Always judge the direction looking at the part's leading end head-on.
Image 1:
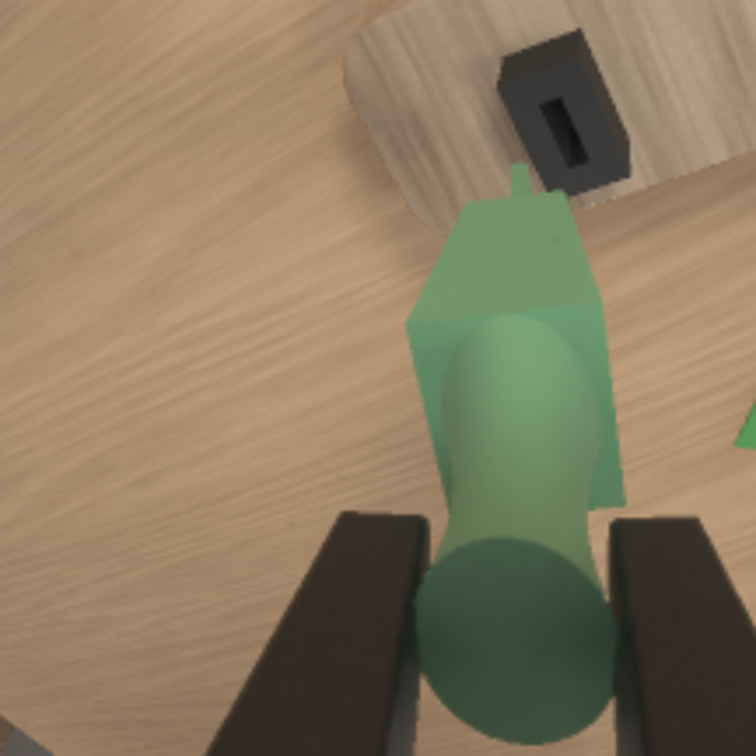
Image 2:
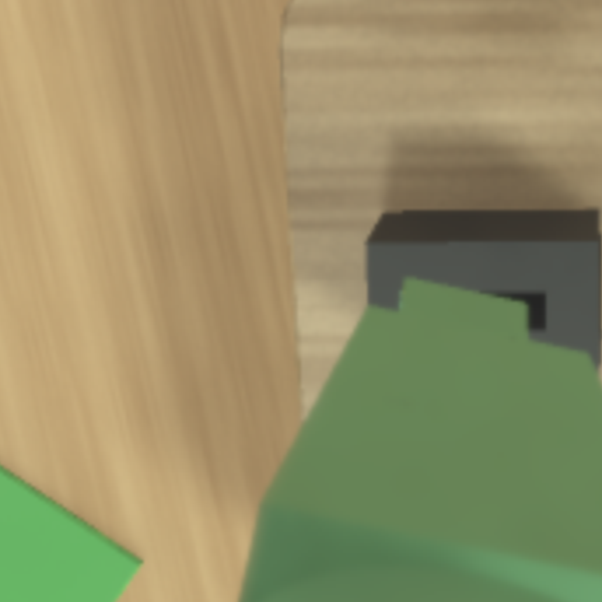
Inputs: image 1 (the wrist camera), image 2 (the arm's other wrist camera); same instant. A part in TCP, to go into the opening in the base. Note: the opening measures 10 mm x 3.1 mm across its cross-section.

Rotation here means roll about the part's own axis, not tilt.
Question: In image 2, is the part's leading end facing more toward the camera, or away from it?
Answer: away
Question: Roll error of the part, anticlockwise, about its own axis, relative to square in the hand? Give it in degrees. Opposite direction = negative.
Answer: -9
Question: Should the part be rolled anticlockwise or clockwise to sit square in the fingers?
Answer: anticlockwise
